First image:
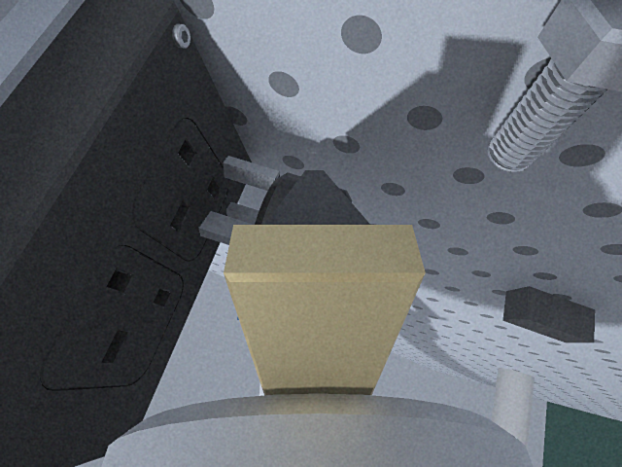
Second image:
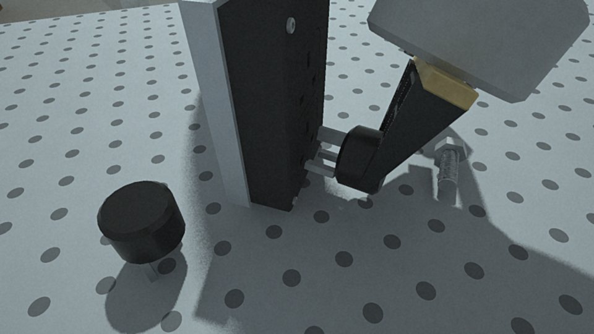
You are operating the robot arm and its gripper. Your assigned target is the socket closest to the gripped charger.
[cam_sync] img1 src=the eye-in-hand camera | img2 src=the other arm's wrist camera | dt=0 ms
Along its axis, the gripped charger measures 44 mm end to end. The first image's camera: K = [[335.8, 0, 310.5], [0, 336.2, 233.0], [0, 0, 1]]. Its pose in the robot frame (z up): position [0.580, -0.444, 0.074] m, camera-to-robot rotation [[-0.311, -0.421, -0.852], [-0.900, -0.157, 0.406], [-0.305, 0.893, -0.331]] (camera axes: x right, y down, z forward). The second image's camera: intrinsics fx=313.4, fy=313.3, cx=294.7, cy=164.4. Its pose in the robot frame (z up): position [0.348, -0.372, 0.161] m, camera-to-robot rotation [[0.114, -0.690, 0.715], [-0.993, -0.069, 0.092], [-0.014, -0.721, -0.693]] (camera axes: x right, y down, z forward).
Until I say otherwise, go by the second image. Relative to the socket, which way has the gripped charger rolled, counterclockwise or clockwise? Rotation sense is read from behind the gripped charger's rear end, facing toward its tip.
clockwise
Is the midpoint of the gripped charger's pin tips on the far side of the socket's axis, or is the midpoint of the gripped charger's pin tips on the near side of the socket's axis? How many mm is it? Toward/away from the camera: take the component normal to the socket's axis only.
near side, 4 mm
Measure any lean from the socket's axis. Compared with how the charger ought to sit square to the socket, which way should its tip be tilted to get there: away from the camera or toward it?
Toward it
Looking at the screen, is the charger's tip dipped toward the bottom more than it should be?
No
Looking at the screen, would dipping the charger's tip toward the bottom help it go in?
Yes
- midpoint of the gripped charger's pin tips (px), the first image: (214, 207)
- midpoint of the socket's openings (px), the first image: (190, 196)
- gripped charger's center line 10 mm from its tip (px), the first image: (241, 216)
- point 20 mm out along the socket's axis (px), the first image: (244, 209)
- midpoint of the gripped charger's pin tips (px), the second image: (316, 143)
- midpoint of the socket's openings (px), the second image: (307, 136)
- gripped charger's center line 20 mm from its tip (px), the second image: (347, 153)
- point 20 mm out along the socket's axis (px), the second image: (338, 143)
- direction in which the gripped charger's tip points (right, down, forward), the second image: [-0.88, -0.31, 0.35]
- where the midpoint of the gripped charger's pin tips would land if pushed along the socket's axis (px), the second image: (305, 141)
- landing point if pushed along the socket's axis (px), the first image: (196, 203)
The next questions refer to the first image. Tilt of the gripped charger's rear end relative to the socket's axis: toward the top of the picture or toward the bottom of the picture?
down
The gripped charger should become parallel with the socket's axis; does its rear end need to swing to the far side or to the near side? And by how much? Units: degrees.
near side, 8.4 degrees
